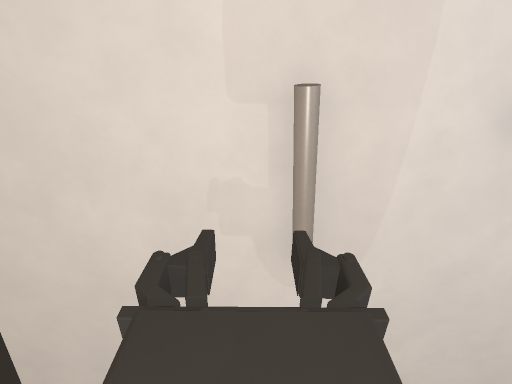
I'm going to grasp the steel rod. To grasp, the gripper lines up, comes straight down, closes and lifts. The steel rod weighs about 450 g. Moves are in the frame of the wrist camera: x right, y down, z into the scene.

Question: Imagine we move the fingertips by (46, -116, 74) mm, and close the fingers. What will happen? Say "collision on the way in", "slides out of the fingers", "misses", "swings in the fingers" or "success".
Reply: swings in the fingers

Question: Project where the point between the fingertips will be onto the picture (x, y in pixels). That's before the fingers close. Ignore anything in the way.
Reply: (313, 79)

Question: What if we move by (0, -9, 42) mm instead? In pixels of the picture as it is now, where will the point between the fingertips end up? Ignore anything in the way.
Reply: (254, 220)

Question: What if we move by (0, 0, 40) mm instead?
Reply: (254, 233)

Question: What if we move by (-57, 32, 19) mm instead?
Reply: (156, 294)
